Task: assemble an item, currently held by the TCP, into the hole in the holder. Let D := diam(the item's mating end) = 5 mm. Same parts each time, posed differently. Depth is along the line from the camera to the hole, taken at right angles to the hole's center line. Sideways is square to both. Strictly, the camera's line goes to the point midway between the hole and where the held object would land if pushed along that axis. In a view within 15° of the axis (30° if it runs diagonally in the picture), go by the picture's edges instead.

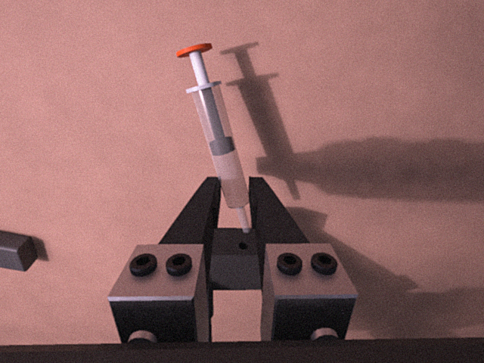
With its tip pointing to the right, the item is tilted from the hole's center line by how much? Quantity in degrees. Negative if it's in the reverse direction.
+16.5
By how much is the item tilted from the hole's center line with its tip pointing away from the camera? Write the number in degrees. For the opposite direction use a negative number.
-12.7
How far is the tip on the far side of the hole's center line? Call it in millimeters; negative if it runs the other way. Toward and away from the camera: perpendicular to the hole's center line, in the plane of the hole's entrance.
+2.5
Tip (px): [246, 230]
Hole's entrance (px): [243, 245]
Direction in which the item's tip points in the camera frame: [0.25, 0.89, 0.37]

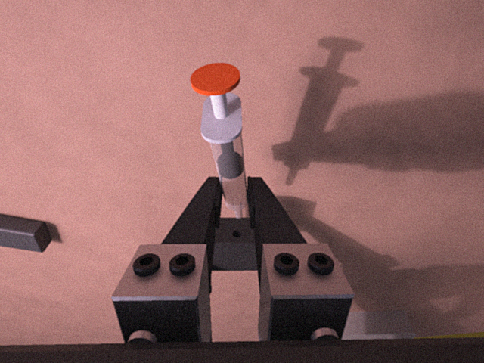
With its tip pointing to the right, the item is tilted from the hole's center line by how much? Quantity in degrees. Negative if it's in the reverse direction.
+5.2
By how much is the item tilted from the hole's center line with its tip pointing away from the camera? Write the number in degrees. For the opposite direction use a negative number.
+12.6
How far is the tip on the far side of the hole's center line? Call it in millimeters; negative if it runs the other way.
+2.8
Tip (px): [239, 216]
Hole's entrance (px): [237, 233]
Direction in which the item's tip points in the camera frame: [0.07, 0.58, 0.81]

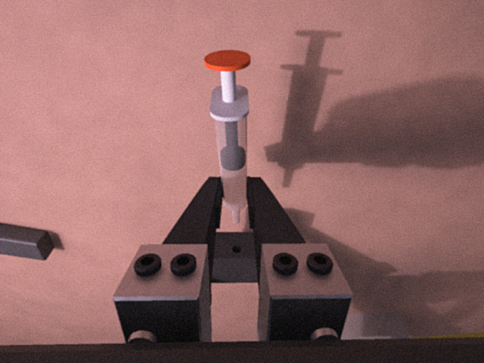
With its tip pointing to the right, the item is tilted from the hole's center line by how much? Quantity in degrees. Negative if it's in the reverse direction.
+2.2
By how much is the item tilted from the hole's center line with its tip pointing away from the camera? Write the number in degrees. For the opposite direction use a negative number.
+2.3
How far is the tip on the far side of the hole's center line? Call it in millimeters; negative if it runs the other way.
+4.3
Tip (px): [236, 221]
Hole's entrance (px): [236, 249]
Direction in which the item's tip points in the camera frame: [0.02, 0.70, 0.72]

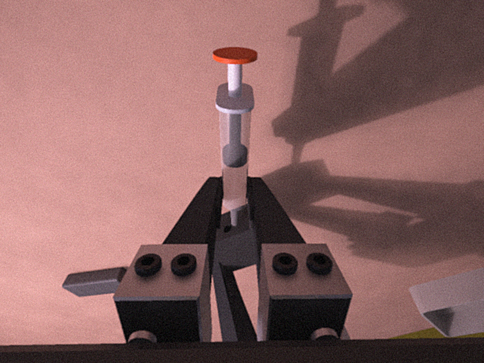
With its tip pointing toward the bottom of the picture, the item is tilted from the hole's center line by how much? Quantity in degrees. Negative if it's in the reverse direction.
+25.5
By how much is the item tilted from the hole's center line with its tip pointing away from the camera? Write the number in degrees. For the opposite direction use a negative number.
+20.3
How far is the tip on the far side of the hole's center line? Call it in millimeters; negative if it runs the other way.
-3.4
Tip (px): [234, 223]
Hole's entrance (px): [227, 228]
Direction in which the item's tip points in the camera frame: [-0.02, 0.74, 0.67]

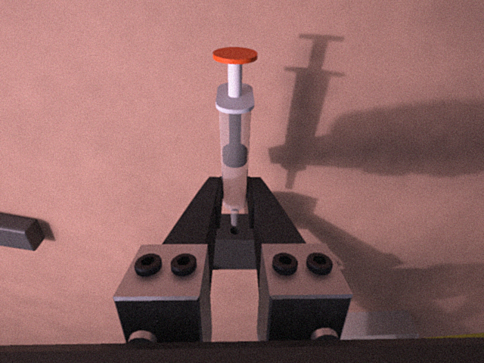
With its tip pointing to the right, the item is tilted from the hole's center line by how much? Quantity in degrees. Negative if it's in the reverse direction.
0.0
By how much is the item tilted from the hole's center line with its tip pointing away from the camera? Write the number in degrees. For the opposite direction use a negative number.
0.0
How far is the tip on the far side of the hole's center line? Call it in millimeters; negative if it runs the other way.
0.0
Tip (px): [234, 223]
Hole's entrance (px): [234, 230]
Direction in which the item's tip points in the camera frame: [-0.02, 0.74, 0.67]

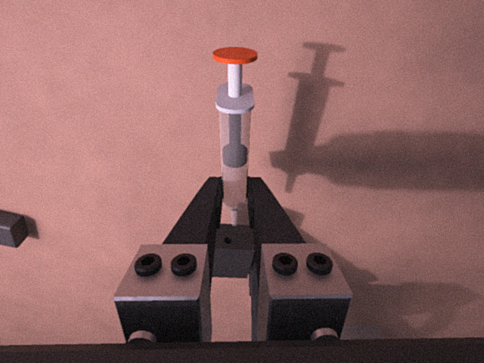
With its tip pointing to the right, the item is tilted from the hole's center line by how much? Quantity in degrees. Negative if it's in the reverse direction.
+5.7
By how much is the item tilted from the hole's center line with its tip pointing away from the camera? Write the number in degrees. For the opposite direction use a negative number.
+2.5
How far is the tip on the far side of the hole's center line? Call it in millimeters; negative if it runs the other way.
-1.5
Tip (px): [234, 223]
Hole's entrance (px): [228, 240]
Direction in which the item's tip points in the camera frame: [-0.02, 0.74, 0.67]
